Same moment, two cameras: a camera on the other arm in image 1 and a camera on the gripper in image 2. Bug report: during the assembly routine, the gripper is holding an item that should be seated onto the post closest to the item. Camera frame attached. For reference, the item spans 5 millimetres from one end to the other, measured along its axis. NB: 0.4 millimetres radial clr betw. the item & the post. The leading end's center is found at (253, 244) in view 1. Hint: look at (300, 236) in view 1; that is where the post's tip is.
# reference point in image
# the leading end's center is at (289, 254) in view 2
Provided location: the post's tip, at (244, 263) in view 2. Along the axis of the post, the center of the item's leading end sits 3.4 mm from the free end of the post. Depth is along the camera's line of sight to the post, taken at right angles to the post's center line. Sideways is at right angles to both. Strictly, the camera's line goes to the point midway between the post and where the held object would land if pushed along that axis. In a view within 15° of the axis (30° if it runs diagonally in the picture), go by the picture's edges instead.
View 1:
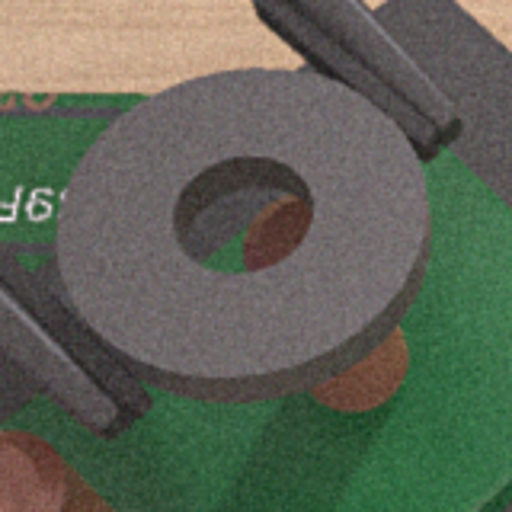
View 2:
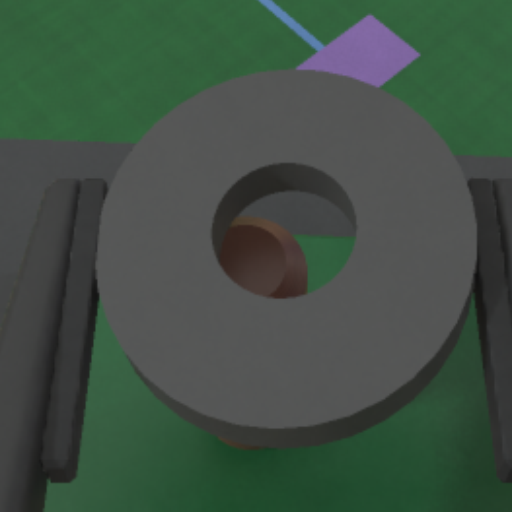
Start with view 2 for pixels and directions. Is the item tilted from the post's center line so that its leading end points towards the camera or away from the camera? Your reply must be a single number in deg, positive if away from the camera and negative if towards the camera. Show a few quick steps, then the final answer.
Leading end at (289, 254)
10 mm back along its center line: (278, 201)
If it were straight, that would be at (289, 197)
The difference has a component of 3.8 px towards the camera
At about 10.68 px/mm, that's 3.8 / 10.68 = 0.4 mm
Its back end leans asin(0.4 / 10) = 2° that way, so its leading end points away from the camera
Final answer: 2
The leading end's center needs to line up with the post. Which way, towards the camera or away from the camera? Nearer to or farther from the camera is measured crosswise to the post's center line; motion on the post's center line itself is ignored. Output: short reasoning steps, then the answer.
View 2: leading end at (289, 254), post at (244, 263)
View 1: leading end at (253, 244), post at (300, 236)
Let g be the gap along the axis, d the offset away from view 2's camera, and s the offset to the right in view 2
s ≈ 4.2 mm
In view 2 it looks 0.4 mm out along the axis: 0.45 g + 0.89 d - 0.04 s = 0.4
In view 1 it looks 1.0 mm out along the axis: 0.48 g - 0.81 d - 0.34 s = 1.0
Solving: g = 3.3 mm, d = -1.0 mm
Final answer: away
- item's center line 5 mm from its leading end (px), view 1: (243, 215)
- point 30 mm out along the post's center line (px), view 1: (227, 69)
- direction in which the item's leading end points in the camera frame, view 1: [-0.02, 0.53, 0.85]
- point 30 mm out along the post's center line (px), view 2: (232, 69)
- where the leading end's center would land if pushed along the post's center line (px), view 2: (289, 271)
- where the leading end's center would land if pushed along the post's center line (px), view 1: (261, 259)
